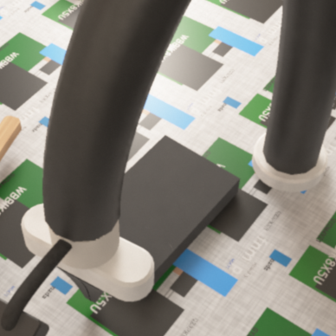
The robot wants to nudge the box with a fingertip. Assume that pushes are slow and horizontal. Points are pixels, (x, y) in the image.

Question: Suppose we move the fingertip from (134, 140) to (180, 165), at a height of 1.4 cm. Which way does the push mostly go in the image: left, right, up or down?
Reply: right

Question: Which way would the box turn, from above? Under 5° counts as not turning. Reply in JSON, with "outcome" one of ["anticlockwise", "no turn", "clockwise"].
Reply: {"outcome": "clockwise"}
